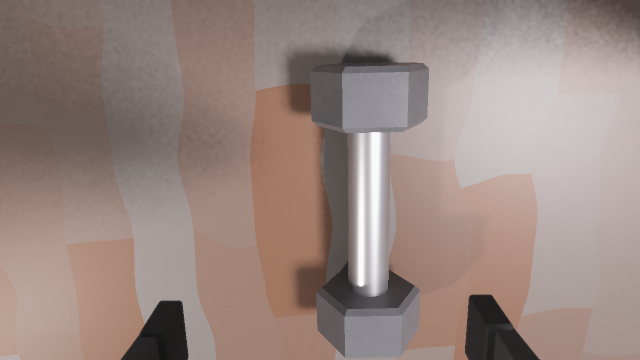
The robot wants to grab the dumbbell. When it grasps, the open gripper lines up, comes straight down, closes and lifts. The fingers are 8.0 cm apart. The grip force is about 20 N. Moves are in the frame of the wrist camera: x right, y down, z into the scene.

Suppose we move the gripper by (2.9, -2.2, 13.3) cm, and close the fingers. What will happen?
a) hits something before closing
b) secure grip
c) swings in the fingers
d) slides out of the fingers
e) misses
d

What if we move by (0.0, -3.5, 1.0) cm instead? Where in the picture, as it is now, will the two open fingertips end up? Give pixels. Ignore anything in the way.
(195, 203) and (455, 198)

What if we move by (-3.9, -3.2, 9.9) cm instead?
(165, 201) and (325, 198)

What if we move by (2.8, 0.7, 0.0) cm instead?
(284, 353) and (564, 347)

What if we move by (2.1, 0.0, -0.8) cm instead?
(255, 339) and (554, 333)
